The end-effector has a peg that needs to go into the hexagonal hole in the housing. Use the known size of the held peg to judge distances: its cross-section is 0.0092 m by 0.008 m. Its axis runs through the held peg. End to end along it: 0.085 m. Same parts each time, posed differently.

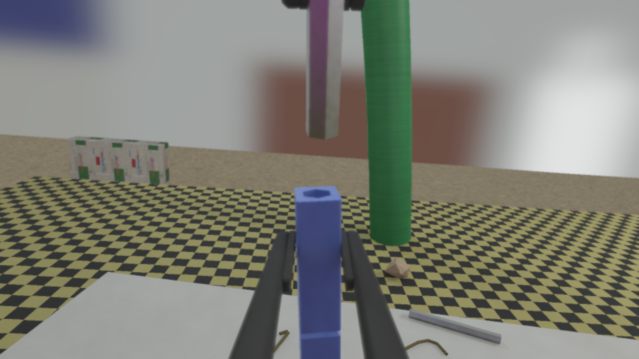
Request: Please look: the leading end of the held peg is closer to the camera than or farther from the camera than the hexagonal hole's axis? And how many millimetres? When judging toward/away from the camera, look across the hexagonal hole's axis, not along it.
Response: closer, 5.2 mm

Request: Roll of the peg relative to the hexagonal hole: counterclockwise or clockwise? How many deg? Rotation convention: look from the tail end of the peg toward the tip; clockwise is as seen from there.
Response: counterclockwise, 5 degrees
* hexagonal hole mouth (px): (316,193)

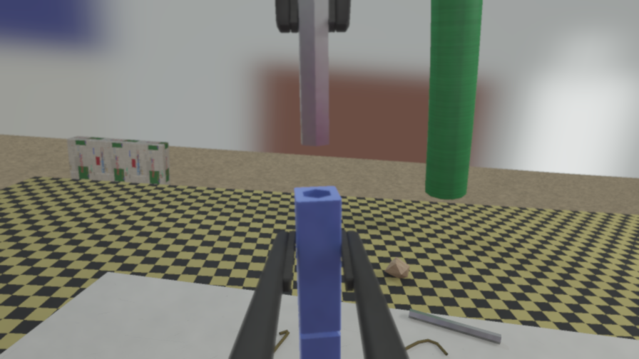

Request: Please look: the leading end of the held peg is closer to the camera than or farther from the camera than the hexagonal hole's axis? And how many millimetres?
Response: farther, 4.8 mm

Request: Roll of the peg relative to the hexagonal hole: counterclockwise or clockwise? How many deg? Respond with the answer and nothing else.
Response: 0 degrees
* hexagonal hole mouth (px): (316,193)

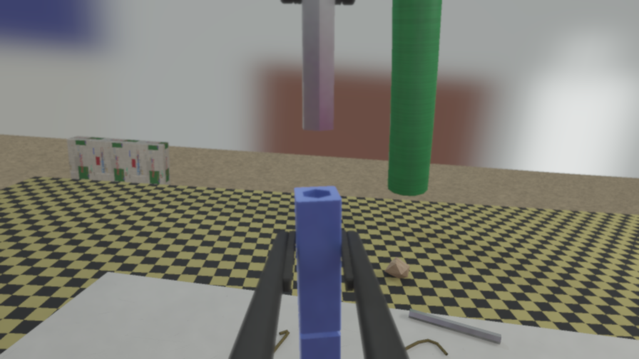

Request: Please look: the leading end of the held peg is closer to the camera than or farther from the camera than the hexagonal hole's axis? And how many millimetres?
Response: closer, 4.5 mm

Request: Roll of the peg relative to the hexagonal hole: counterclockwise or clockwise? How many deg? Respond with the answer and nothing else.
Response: clockwise, 1 degree
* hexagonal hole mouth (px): (316,193)
